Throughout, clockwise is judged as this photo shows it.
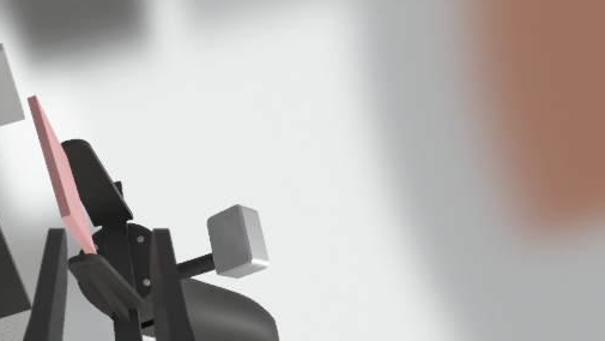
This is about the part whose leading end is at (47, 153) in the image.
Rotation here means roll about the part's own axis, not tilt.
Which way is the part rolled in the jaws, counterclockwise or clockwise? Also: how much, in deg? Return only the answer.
Counterclockwise, 10°
